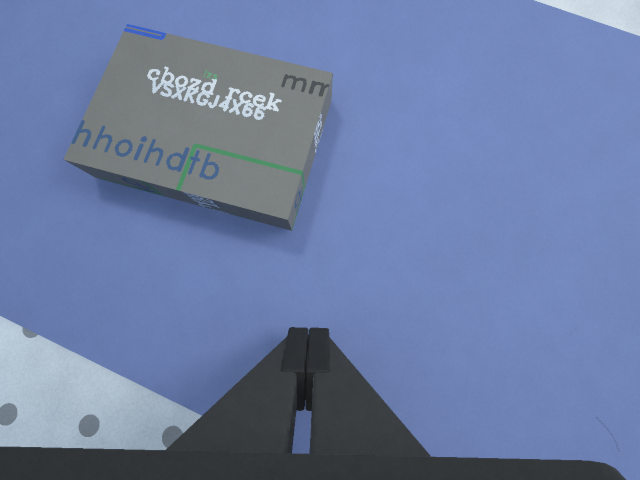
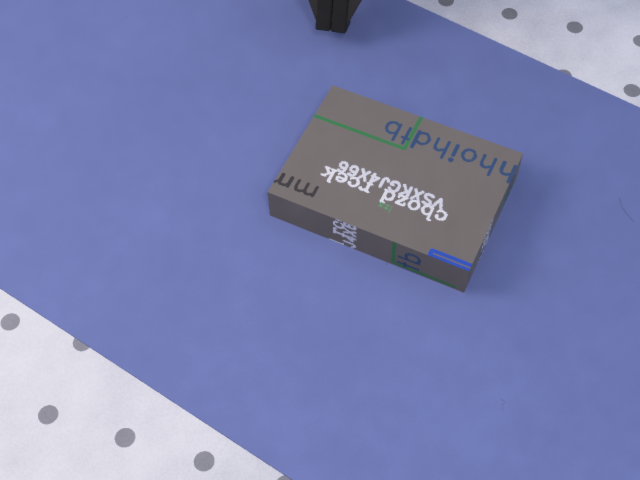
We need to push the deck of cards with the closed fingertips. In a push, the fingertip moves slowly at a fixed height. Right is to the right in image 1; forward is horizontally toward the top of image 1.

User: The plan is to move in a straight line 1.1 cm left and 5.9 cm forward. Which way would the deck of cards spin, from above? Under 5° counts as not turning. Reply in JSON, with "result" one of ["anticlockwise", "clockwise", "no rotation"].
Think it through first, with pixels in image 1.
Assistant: The push goes from [308, 344] to [282, 191].
In image 1, it goes mostly up.
The center of mass is at [209, 127].
The push's line passes right of the center of mass.
Pushing up, right of the center of mass, turns it counterclockwise.
Answer: {"result": "anticlockwise"}

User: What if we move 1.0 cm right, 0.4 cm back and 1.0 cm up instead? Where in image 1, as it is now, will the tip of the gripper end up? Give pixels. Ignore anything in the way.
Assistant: [336, 359]
